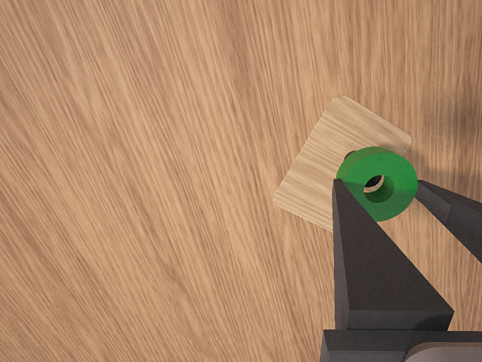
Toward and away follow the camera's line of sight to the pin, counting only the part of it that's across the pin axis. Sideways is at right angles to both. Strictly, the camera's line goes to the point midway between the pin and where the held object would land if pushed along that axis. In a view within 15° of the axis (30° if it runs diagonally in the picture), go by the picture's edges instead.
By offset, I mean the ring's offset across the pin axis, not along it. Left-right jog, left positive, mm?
-1.8 mm
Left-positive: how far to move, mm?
-1.8 mm
